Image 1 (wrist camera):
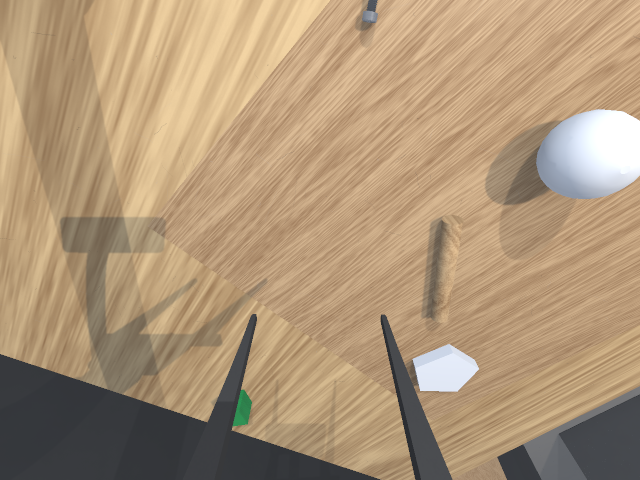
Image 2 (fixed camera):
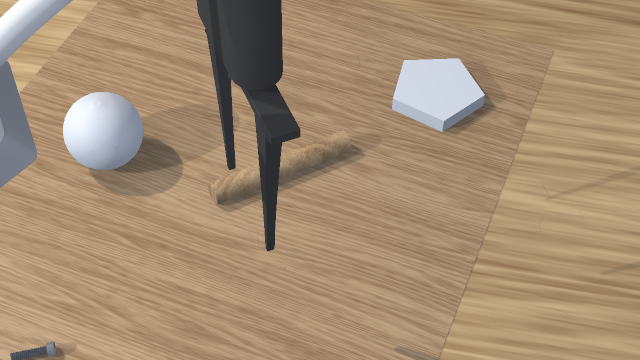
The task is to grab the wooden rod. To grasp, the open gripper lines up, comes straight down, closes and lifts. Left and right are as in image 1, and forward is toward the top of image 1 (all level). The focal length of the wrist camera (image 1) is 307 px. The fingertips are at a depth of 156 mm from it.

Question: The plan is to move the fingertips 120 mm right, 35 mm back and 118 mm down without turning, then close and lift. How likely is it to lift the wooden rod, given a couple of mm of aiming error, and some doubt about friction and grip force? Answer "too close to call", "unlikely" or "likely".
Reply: too close to call

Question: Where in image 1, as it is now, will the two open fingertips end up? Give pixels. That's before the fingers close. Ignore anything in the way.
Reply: (418, 248) and (488, 248)
